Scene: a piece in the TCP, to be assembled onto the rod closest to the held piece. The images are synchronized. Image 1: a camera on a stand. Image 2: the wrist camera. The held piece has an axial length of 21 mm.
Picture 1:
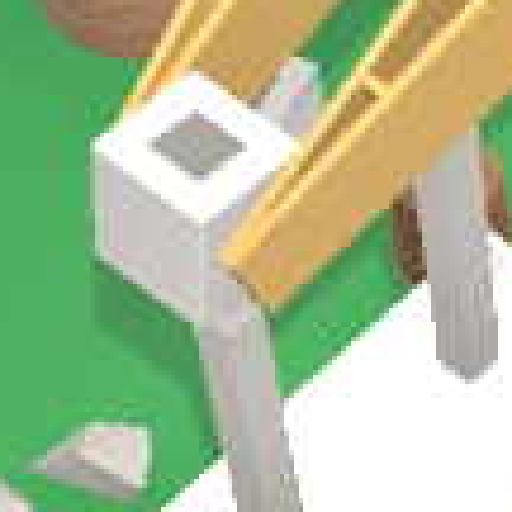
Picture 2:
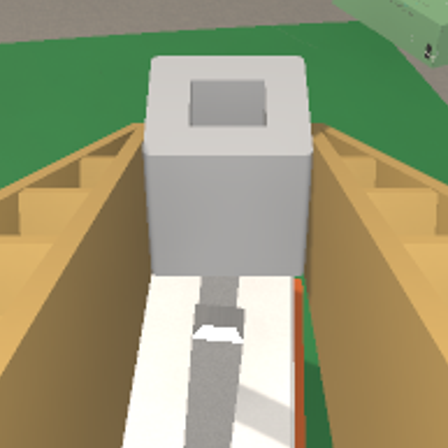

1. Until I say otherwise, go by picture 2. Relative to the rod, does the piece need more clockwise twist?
Yes.

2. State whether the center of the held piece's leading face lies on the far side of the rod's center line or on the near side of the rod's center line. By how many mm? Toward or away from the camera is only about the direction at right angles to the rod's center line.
far side, 3.0 mm

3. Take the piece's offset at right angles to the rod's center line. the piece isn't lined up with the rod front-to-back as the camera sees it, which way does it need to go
forward, toward the camera

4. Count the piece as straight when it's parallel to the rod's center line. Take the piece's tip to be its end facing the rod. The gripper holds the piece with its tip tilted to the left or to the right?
The tip is tilted to the right.

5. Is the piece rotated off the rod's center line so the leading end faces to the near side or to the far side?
far side

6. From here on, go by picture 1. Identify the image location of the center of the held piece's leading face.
[195, 252]

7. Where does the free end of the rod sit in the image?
[225, 302]

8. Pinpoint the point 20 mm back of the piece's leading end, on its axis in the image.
[197, 149]

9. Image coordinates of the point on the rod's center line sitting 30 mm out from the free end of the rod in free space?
[194, 161]

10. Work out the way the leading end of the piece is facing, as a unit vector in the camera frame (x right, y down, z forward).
[-0.16, 0.57, 0.81]

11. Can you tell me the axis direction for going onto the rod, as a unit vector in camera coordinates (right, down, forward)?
[-0.02, 0.52, 0.85]

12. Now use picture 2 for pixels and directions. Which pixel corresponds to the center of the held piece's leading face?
[227, 224]

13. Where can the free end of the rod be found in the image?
[219, 316]

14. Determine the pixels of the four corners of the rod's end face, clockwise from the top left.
[204, 304], [236, 307], [235, 328], [202, 325]

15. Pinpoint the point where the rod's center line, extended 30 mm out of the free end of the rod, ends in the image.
[237, 133]

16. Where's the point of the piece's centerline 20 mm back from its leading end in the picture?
[227, 106]

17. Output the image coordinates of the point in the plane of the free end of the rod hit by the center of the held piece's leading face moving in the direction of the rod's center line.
[220, 302]

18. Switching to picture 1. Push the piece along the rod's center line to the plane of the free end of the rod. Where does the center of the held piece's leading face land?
[210, 315]

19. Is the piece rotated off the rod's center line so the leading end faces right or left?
left
